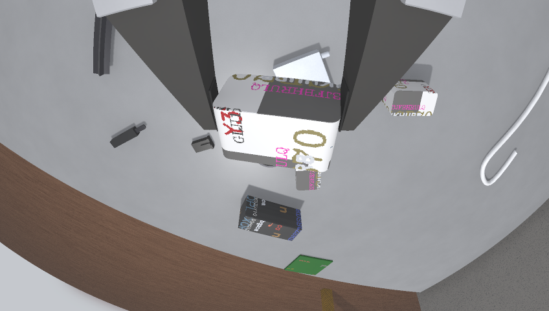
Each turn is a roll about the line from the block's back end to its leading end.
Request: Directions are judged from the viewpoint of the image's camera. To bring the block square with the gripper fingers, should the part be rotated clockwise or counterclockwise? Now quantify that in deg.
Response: 10 deg counterclockwise
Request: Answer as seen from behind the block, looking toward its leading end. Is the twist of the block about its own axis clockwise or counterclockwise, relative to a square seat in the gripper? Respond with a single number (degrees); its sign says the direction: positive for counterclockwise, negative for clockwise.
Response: -10
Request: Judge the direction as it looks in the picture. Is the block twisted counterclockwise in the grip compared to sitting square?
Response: no
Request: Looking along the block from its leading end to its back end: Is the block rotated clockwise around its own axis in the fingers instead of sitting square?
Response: no
